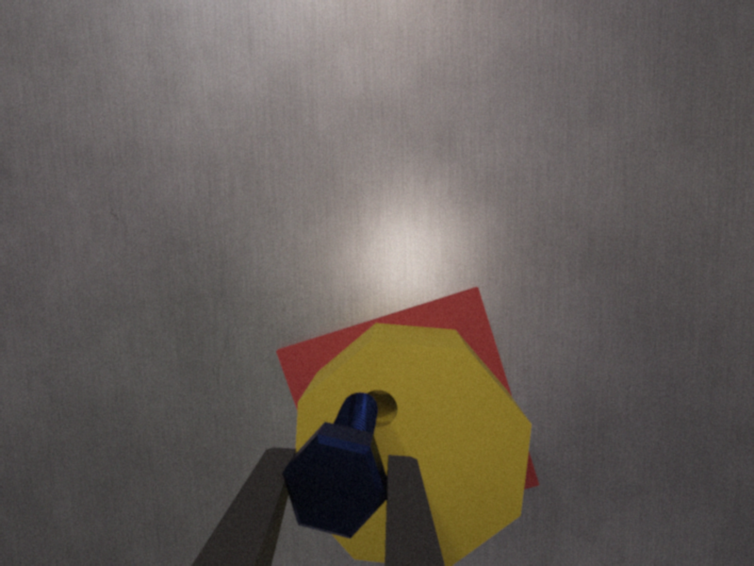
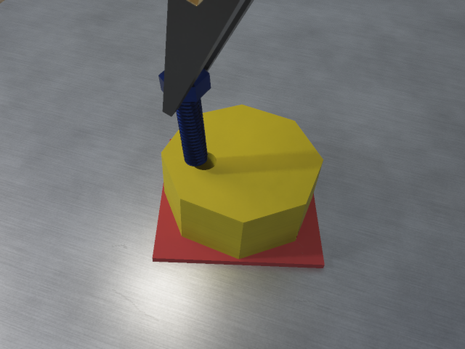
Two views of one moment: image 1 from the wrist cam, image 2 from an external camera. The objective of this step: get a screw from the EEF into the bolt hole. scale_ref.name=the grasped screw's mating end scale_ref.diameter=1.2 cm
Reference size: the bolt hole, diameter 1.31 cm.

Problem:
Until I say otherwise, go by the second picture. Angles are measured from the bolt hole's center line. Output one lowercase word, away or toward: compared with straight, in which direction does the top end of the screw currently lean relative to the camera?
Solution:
away
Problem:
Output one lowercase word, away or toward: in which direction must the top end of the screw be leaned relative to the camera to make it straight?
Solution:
toward
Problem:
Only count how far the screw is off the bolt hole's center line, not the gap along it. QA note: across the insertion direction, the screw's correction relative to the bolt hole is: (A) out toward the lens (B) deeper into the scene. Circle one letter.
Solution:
B
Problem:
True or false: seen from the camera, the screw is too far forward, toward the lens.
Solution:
True
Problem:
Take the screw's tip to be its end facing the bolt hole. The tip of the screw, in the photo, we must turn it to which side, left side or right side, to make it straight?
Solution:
left
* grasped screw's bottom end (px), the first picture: (360, 409)
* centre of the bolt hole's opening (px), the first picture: (378, 408)
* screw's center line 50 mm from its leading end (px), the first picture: (333, 488)
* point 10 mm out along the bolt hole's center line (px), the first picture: (376, 421)
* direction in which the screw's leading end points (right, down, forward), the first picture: [0.06, 0.00, 1.00]
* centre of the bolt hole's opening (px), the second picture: (203, 160)
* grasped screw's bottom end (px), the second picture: (196, 158)
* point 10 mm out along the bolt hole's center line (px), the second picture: (204, 146)
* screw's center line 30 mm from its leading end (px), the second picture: (189, 110)
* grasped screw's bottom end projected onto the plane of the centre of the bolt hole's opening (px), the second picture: (196, 167)
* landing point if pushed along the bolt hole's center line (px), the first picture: (361, 402)
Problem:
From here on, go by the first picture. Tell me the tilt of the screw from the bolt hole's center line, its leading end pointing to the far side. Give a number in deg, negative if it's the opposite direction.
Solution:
6
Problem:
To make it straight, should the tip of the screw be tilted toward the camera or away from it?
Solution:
The tip should be tilted 6° toward the camera.
